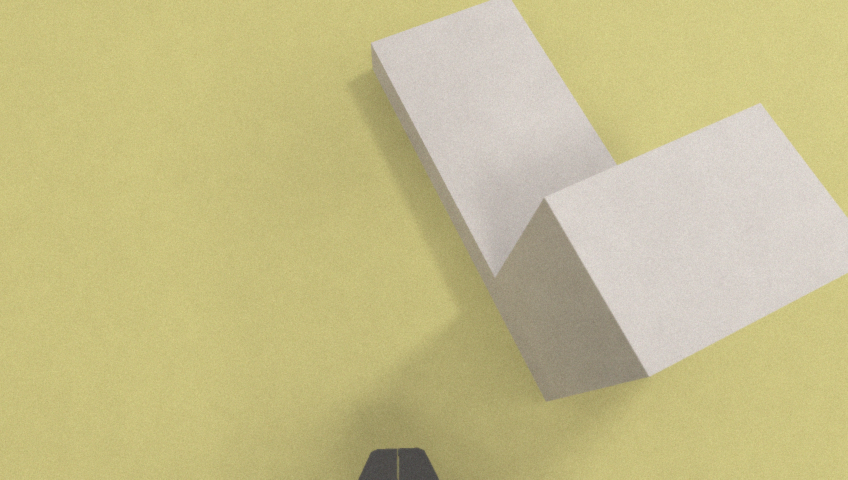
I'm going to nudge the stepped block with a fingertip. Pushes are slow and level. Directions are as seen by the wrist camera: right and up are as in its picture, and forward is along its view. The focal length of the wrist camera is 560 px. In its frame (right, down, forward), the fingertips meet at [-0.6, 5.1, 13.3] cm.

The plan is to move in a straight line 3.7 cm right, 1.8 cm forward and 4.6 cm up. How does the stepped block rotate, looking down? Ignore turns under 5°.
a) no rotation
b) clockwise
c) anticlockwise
a

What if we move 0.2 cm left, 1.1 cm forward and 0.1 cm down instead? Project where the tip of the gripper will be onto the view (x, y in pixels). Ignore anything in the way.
[390, 443]
